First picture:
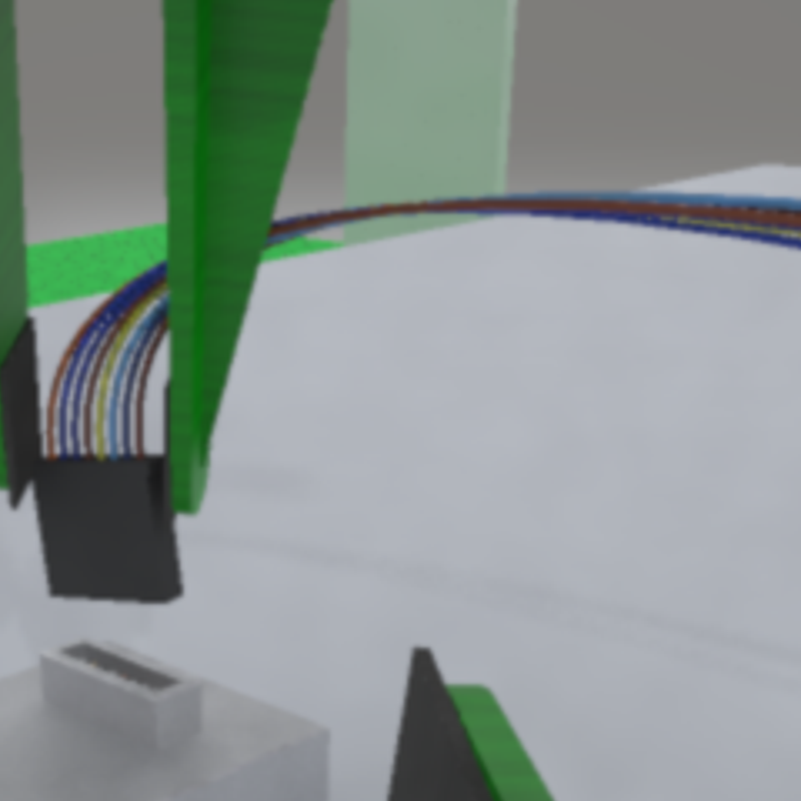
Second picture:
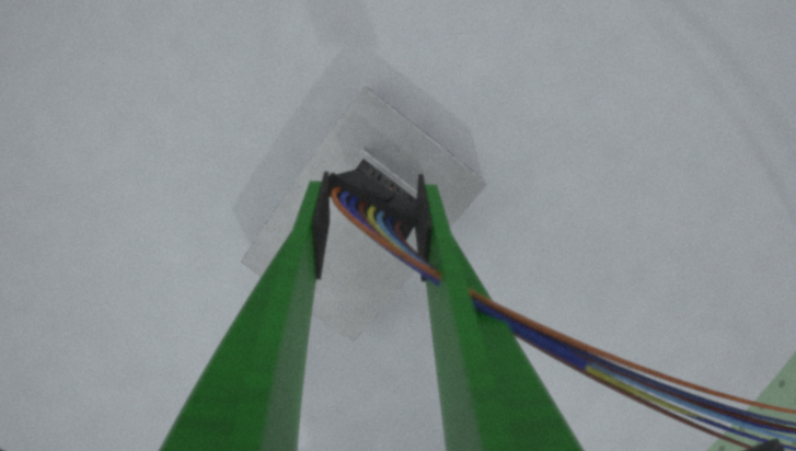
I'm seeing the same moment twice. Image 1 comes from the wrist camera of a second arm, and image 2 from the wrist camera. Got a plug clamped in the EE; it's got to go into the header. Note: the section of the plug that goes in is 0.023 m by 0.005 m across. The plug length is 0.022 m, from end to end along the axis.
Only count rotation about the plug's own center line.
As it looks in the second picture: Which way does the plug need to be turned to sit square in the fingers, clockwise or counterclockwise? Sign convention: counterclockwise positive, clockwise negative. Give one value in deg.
26.0

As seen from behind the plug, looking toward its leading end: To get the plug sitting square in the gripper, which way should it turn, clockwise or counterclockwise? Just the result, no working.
Counterclockwise

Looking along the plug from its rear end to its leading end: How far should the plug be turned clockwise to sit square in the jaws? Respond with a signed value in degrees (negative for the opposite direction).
-26.0

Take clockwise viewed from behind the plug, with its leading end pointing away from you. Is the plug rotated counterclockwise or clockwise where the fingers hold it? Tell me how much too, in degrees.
26.0 degrees clockwise
